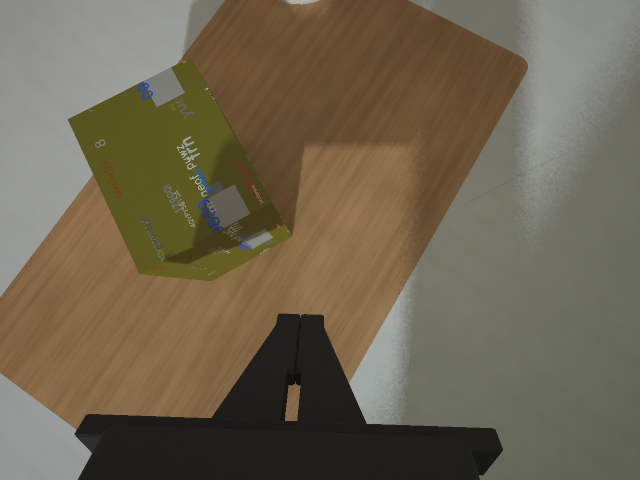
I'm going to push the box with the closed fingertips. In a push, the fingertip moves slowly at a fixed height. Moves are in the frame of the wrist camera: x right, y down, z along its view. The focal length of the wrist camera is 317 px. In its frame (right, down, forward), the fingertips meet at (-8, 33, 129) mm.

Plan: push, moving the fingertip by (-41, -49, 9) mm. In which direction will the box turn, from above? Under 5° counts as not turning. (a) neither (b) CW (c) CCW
a

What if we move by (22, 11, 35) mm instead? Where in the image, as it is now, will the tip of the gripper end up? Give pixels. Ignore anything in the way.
(347, 324)

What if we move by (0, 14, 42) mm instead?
(305, 326)

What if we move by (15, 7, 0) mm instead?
(338, 338)

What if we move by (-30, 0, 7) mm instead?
(231, 315)

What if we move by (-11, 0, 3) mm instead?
(275, 318)

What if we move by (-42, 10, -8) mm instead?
(189, 352)

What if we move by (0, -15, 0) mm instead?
(301, 283)

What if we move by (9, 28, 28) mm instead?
(323, 363)
